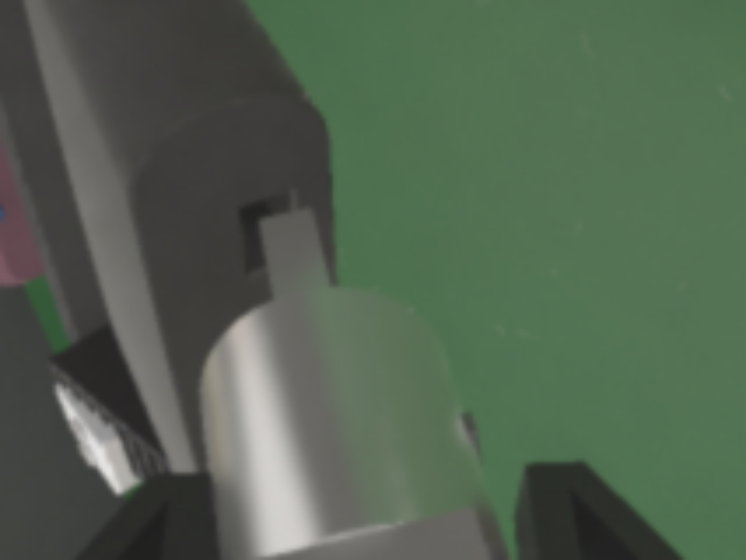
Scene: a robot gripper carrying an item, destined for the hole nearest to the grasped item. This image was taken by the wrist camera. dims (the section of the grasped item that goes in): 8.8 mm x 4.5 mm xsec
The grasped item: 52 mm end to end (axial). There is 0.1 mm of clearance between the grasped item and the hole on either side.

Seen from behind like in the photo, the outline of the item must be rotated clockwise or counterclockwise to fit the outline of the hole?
clockwise
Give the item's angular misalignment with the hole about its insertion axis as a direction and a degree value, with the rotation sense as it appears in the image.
anticlockwise 6 deg
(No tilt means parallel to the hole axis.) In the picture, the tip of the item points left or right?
right
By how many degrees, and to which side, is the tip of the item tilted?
12° to the right
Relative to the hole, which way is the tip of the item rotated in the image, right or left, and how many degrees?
Right, 12 degrees
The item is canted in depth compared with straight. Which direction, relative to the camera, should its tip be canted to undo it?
Toward the camera
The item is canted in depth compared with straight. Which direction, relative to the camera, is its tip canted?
Away from the camera
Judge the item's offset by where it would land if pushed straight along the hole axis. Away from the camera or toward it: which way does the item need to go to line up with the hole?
away
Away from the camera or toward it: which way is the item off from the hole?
toward
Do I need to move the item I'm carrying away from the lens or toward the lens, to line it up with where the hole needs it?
I need to move it away from the lens.
